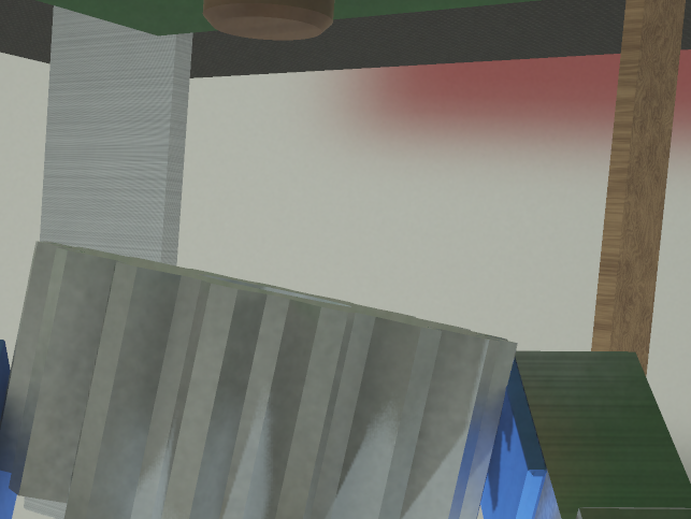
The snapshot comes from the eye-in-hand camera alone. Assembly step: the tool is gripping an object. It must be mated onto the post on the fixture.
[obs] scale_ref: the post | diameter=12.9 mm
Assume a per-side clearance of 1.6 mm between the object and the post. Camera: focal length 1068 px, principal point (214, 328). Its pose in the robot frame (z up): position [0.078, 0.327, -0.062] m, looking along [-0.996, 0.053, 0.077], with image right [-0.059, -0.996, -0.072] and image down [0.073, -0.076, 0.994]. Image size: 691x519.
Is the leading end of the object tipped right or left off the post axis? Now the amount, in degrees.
Right, 8 degrees
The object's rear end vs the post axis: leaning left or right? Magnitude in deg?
Left, 8 degrees
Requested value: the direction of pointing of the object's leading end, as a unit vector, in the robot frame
[-0.01, -0.13, -0.99]
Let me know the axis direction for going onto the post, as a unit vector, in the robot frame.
[0.00, 0.00, -1.00]
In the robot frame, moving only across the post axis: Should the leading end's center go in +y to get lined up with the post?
Yes
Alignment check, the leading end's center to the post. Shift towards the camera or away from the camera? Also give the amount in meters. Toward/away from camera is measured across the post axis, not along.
Towards, 0.0027 m
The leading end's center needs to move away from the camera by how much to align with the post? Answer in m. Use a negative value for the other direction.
-0.0027
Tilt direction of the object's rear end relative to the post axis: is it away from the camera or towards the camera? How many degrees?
Towards, 1 degree
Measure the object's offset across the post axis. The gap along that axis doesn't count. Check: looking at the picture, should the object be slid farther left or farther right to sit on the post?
Farther left
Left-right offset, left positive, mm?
-2.8 mm
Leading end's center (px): (274, 290)
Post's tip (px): (266, 29)
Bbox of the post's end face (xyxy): [212, 16, 321, 40]
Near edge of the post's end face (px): (266, 17)
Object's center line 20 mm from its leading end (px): (234, 477)
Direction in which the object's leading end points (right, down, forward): [0.21, -0.98, -0.07]
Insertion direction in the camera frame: [0.07, -0.99, -0.08]
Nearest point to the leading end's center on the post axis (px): (247, 289)
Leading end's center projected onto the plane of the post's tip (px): (294, 36)
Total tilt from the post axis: 8 degrees
